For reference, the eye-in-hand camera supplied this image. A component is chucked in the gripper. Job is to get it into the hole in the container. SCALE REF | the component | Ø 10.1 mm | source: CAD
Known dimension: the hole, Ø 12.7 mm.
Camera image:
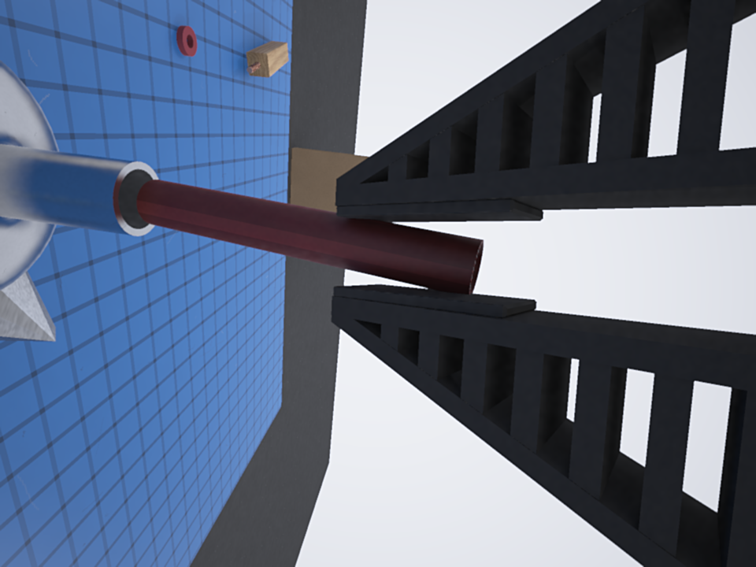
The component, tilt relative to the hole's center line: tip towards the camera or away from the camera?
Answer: away

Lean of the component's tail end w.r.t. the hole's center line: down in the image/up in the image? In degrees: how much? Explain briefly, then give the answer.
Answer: Tip at (156, 202)
50 mm back along its center line: (361, 245)
If it were straight, that would be at (378, 232)
The difference has a component of 13.5 px down in the image
At about 5.07 px/mm, that's 13.5 / 5.07 = 2.7 mm
Its tail end leans asin(2.7 / 50) = 3° that way, so its tip points up in the image
=> 3 degrees down

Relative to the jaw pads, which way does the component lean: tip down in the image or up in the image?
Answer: up

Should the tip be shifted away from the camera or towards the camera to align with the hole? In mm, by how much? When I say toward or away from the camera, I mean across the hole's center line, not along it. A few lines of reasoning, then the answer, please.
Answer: Tip at (156, 202), hole at (139, 199)
Gap along the axis ≈ 1.3 mm
Pushed straight in, it lands at (150, 201)
Its miss has a component of 11.4 px away from the camera
Scale that way ≈ 3.03 px/mm
Offset = 11.4 / 3.03 = 3.8 mm
=> 3.8 mm towards
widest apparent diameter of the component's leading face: 46 px
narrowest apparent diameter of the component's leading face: 38 px
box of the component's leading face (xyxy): [136, 179, 174, 225]
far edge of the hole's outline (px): (158, 202)
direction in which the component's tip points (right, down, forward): [-0.92, -0.22, 0.31]
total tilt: 14 degrees
